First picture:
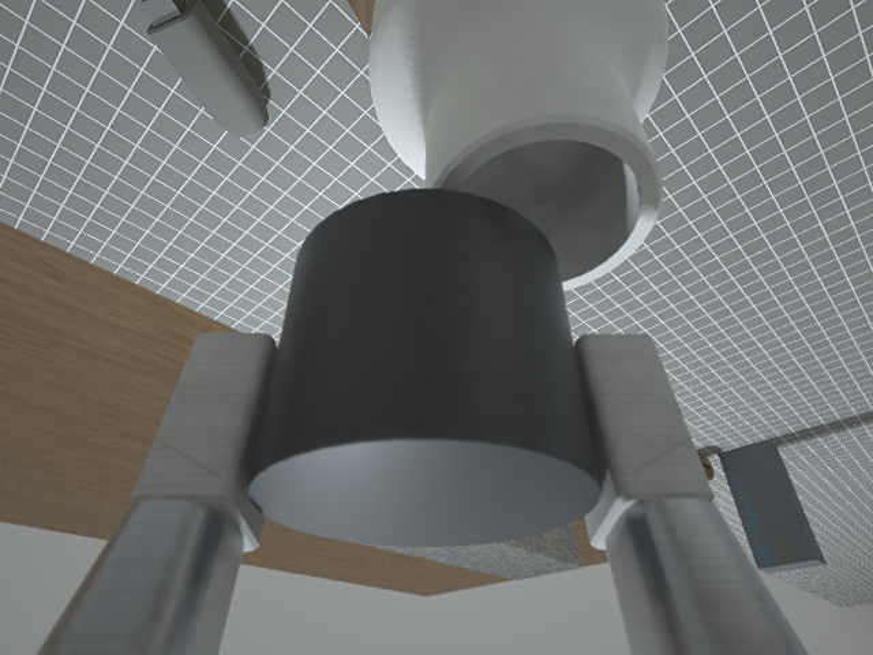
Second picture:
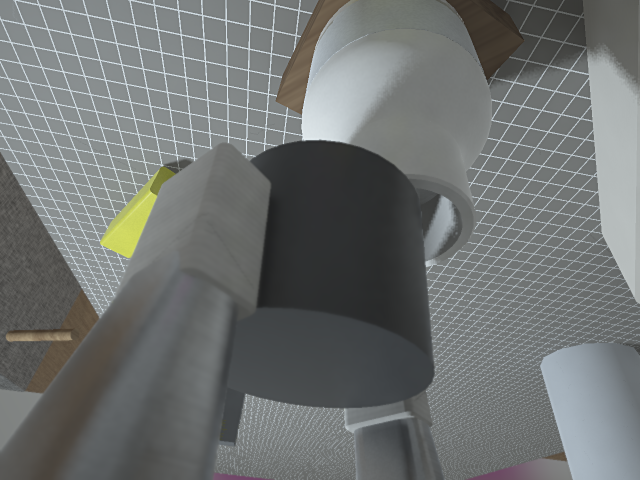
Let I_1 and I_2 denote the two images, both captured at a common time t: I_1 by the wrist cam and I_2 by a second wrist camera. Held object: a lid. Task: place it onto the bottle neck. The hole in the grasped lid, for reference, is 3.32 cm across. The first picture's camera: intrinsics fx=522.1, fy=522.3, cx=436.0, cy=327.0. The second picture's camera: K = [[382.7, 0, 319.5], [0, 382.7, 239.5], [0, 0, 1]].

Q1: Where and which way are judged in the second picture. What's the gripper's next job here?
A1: Shift the lid 15.8 mm right and 8.6 mm farther from the camera. Then push it straight on.
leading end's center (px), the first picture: (427, 289)
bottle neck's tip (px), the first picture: (541, 224)
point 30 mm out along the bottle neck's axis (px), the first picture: (579, 427)
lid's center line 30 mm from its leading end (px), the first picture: (425, 497)
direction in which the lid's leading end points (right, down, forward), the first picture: [0.00, -0.82, 0.58]
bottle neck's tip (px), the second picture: (400, 231)
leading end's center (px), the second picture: (324, 217)
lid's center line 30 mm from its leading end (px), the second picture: (304, 363)
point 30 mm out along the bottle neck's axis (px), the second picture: (409, 365)
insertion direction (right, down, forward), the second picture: [0.08, -0.77, 0.63]
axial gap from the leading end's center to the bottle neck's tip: 3.8 mm
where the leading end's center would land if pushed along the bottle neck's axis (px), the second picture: (325, 203)
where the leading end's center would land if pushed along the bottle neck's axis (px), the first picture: (427, 270)
